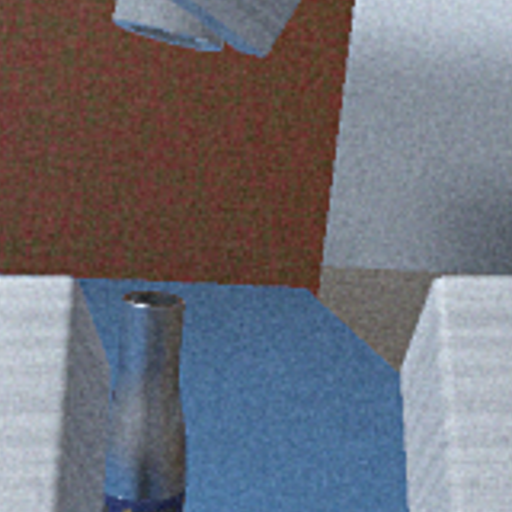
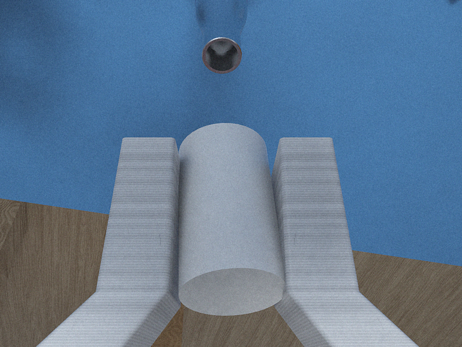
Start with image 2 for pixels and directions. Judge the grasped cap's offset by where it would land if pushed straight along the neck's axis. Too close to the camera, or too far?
Too close.
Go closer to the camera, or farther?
Farther.
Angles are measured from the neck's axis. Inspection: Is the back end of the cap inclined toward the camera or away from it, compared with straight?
The back end is inclined 10° away from the camera.
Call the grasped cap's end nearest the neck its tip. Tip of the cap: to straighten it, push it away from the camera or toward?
Away
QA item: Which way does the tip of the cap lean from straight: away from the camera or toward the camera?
The tip leans 10° toward the camera.
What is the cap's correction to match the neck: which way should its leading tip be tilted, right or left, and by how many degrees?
Right, 3 degrees
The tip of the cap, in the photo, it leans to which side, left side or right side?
left
